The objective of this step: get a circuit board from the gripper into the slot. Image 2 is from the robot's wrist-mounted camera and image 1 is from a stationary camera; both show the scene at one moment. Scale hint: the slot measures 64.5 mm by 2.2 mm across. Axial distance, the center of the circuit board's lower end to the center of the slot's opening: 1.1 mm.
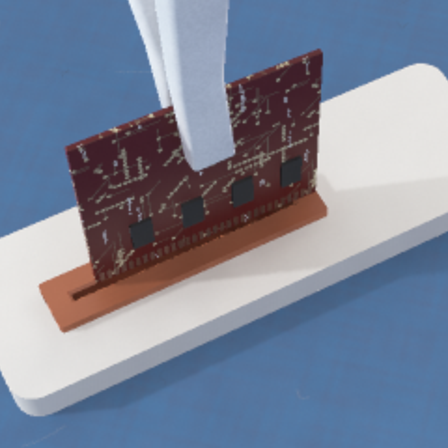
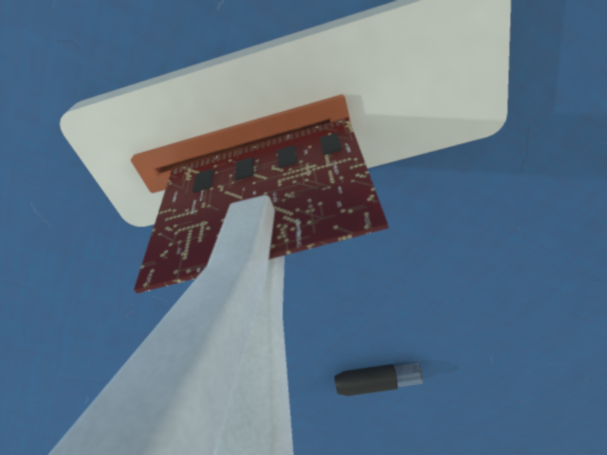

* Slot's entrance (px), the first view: (185, 246)
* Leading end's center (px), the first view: (207, 234)
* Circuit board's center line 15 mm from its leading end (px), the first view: (205, 202)
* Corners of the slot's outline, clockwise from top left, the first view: (72, 292), (290, 196), (293, 202), (76, 298)
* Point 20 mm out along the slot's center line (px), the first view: (177, 200)
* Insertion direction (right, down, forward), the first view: [-0.02, 0.47, 0.88]
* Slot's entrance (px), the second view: (241, 148)
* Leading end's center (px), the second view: (258, 145)
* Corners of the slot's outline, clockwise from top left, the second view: (157, 169), (328, 120), (329, 126), (159, 174)
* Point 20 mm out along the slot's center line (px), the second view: (235, 178)
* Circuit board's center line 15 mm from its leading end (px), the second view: (258, 168)
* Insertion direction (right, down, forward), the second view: [-0.04, -0.62, 0.79]
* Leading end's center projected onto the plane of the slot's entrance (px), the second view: (258, 144)
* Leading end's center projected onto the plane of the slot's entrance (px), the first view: (207, 237)
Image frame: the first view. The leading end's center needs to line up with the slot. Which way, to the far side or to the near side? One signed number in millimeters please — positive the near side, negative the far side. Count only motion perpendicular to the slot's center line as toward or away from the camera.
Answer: 1.8
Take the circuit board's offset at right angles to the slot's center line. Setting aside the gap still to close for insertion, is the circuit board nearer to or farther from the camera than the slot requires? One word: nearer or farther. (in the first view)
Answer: farther
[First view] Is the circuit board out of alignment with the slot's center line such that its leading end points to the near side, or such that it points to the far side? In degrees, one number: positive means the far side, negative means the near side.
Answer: 3
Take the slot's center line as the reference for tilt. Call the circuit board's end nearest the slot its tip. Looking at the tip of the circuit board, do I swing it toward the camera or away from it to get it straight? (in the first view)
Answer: Toward
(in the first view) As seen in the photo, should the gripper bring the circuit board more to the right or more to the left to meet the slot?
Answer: It should bring it more to the left.
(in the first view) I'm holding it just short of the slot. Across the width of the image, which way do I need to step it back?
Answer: To the left.
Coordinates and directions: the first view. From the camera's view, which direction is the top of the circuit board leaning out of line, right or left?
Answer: Right
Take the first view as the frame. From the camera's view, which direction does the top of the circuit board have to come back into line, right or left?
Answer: Left
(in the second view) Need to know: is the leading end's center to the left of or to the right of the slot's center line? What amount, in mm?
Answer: Right, 5.7 mm
